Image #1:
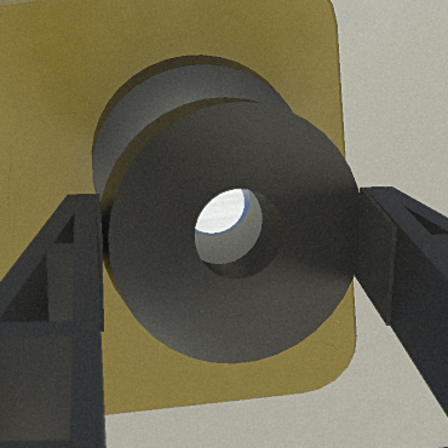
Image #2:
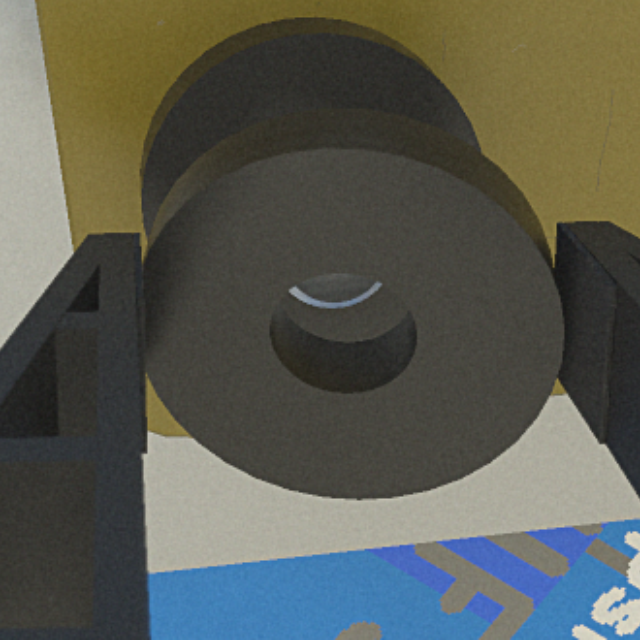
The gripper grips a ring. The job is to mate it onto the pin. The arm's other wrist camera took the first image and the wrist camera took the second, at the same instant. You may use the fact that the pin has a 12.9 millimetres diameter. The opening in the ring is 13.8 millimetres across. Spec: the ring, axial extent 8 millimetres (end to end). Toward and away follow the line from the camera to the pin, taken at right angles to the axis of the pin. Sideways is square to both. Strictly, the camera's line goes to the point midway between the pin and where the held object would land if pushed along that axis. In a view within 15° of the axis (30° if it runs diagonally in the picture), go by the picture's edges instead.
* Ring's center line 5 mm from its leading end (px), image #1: [231, 229]
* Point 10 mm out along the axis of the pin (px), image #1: [221, 228]
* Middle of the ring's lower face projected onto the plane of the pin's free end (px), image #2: [333, 256]
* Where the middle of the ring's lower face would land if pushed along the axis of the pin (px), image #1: [214, 203]
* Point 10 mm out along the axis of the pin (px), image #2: [351, 295]
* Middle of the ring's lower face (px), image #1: [221, 221]
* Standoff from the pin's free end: 7.5 mm
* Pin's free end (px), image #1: [212, 203]
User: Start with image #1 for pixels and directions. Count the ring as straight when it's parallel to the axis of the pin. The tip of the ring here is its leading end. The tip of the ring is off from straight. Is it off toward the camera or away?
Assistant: away
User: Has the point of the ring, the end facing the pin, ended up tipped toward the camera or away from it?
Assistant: Away from it
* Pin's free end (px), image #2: [335, 256]
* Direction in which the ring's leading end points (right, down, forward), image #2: [0.18, -0.42, 0.89]
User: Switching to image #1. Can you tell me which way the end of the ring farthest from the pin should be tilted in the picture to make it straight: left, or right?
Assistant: Left
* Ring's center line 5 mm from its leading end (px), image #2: [343, 314]
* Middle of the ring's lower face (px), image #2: [344, 285]
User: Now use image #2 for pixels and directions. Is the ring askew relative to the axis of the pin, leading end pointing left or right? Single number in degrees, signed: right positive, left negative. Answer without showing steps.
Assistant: +13
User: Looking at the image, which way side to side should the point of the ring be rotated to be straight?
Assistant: Left
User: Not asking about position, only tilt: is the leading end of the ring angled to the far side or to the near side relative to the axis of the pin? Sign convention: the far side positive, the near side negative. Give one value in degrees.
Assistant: -6
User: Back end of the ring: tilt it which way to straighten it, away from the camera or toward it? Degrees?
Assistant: Toward the camera, 6°
